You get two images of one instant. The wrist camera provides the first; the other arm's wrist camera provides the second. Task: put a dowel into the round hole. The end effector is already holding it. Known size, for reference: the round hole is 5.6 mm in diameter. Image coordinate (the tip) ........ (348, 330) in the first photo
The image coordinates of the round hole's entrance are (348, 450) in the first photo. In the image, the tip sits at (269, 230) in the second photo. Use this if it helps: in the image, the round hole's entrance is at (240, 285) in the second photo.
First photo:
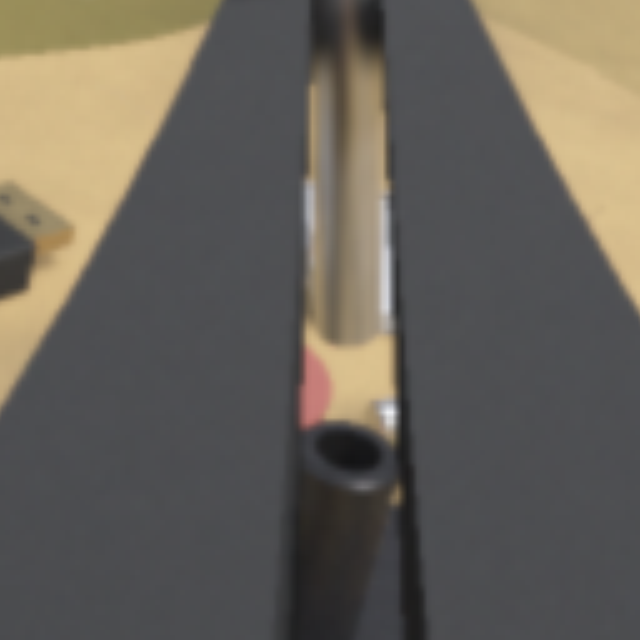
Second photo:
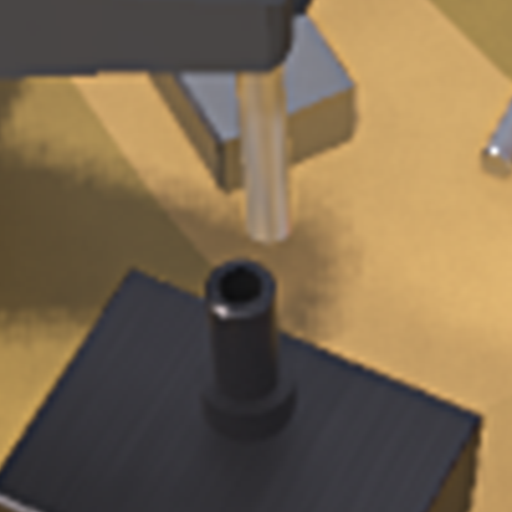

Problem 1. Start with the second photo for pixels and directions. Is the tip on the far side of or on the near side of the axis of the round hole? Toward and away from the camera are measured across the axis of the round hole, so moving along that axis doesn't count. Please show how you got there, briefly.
The second photo: tip at (269, 230), round hole at (240, 285)
The first photo: tip at (348, 330), round hole at (348, 450)
Let g be the gap along the axis, d the offset away from the second photo's camera, and s the offset to the right in the second photo
s ≈ 3.9 mm
In the second photo it looks 5.8 mm out along the axis: 0.64 g + 0.77 d - 0.01 s = 5.8
In the first photo it looks 8.7 mm out along the axis: 0.83 g - 0.25 d + 0.49 s = 8.7
Solving: g = 8.4 mm, d = 0.6 mm
Answer: far side
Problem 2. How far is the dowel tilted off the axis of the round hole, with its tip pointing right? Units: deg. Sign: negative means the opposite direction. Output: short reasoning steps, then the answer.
Tip at (269, 230)
10 mm back along its center line: (264, 153)
If it were straight, that would be at (267, 167)
The difference has a component of 1.3 px left
At about 8.88 px/mm, that's 1.3 / 8.88 = 0.1 mm
Its top leans asin(0.1 / 10) = 1° that way, so its tip points right
Answer: 1
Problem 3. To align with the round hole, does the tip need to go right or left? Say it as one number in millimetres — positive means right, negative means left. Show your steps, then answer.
Tip at (269, 230), round hole at (240, 285)
Gap along the axis ≈ 8.4 mm
Pushed straight in, it lands at (272, 279)
Its miss has a component of 31.9 px right
Scale that way ≈ 8.21 px/mm
Offset = 31.9 / 8.21 = 3.9 mm
Answer: -3.9
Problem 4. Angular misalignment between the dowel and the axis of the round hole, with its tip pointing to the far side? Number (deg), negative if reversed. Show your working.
Tip at (269, 230)
10 mm back along its center line: (264, 153)
If it were straight, that would be at (267, 167)
The difference has a component of 16.8 px to the far side
At about 7.12 px/mm, that's 16.8 / 7.12 = 2.4 mm
Its top leans asin(2.4 / 10) = 14° that way, so its tip points to the near side
Answer: -14
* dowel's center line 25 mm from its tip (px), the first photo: (346, 52)
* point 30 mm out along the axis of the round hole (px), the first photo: (434, 110)
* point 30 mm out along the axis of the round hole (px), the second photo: (227, 94)
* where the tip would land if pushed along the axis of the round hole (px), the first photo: (326, 420)
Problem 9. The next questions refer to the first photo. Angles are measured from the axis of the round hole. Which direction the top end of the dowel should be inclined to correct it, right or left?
It should be inclined to the right.
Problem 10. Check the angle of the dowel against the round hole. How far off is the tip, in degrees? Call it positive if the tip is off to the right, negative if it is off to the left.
+12°
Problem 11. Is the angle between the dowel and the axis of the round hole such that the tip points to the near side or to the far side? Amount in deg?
far side, 7°
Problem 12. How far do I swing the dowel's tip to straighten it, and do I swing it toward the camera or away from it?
7°, toward the camera
